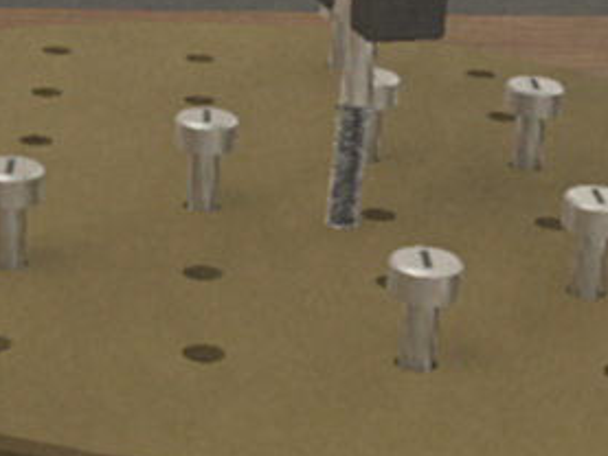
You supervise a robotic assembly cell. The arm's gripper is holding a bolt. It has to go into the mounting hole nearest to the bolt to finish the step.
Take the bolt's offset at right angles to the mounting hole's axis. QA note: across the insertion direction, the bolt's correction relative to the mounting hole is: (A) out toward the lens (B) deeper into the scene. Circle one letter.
B
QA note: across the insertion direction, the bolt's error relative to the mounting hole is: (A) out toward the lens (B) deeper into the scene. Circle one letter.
A
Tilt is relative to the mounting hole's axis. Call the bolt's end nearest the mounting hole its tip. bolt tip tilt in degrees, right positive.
-2
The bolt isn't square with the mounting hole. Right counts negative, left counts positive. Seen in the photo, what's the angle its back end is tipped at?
-2°
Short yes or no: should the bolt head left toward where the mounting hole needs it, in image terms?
No
